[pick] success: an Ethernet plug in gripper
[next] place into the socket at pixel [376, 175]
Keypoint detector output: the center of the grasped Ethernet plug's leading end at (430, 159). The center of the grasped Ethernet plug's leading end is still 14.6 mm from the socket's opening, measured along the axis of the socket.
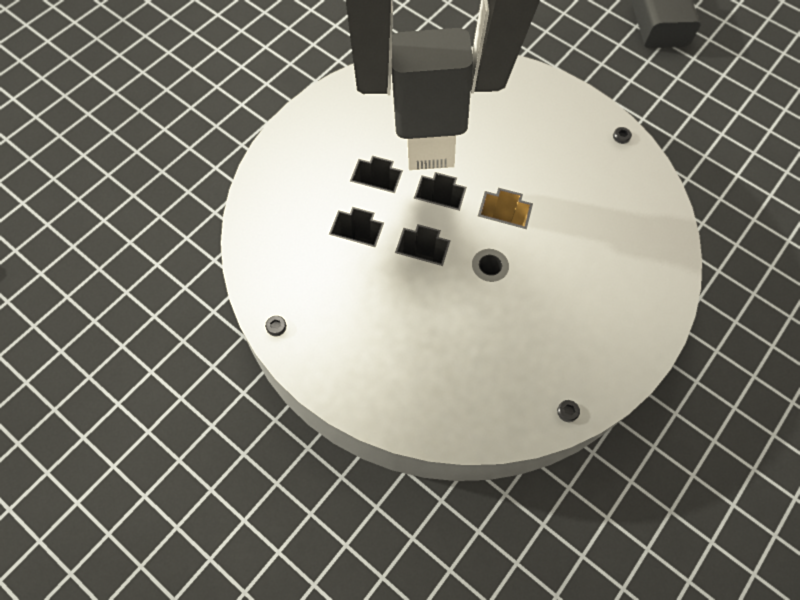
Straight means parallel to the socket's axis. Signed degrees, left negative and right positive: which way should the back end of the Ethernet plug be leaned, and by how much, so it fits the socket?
+4°
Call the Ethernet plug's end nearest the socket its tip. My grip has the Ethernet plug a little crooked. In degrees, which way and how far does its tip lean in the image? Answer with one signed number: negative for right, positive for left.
-4°
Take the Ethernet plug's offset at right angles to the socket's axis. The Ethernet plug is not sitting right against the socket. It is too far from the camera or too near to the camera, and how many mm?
Too near to the camera, by 4.2 mm.
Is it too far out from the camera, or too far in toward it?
Too far in toward the camera, 4.2 mm.
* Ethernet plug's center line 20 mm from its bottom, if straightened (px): (436, 105)
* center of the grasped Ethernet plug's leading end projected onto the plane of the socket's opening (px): (426, 191)
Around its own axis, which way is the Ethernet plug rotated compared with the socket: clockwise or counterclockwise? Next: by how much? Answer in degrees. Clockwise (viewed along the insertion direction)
20 degrees counterclockwise
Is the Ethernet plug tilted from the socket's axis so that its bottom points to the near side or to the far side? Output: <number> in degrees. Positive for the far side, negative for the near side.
-1
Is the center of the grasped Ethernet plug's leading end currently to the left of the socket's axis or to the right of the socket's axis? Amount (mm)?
14.2 mm right
